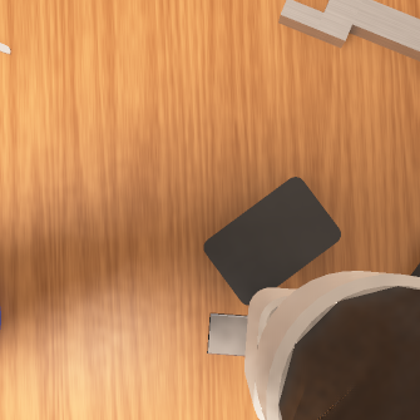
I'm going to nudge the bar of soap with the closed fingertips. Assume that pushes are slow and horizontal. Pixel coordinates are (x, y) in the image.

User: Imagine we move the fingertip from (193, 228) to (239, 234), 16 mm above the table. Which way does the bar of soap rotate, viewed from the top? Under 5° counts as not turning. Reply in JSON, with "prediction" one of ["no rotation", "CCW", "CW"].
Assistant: {"prediction": "CCW"}
